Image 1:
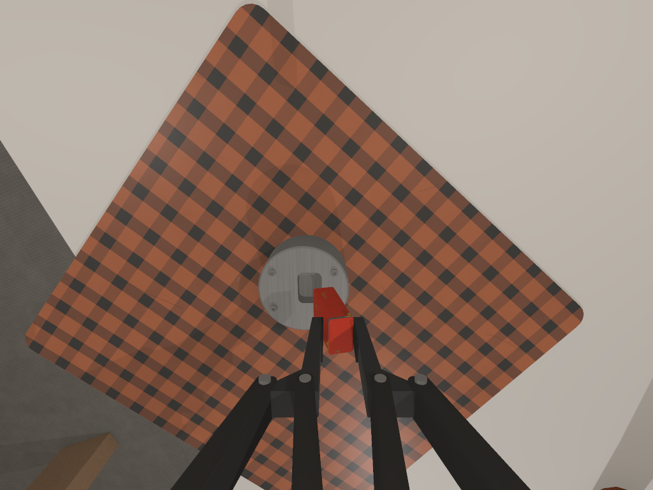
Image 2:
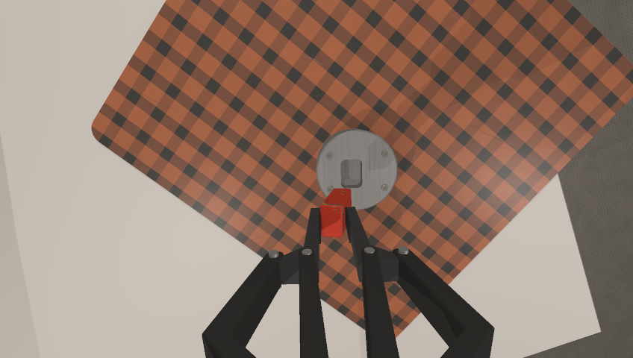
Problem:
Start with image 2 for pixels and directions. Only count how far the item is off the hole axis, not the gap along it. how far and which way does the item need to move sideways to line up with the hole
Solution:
11.3 mm right

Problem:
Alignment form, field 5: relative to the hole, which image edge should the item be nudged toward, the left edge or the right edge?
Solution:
Right edge

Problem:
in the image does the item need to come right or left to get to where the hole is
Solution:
right

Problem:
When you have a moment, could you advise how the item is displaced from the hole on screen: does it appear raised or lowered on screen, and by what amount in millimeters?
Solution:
Lowered, 11.7 mm

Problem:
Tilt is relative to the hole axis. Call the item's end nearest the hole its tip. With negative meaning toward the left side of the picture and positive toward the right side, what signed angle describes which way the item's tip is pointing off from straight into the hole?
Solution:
+14°

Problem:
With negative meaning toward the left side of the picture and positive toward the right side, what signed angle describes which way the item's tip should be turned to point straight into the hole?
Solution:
-14°
